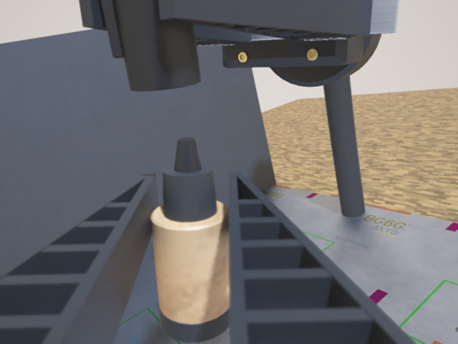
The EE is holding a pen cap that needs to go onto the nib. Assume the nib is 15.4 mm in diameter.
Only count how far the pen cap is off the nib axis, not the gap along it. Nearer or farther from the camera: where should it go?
nearer

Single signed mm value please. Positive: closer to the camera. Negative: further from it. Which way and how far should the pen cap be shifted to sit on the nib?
4

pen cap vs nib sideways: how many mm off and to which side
4 mm, left

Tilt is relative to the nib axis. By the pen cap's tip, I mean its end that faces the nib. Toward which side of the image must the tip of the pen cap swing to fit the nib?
Left

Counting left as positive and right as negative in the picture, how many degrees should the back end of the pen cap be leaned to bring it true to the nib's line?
-5°

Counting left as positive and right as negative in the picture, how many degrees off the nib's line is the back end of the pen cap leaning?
5°

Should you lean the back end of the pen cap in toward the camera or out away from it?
away

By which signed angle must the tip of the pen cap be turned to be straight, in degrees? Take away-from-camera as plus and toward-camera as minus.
-3°

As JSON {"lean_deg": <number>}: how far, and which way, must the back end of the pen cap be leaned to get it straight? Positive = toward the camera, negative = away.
{"lean_deg": -3}
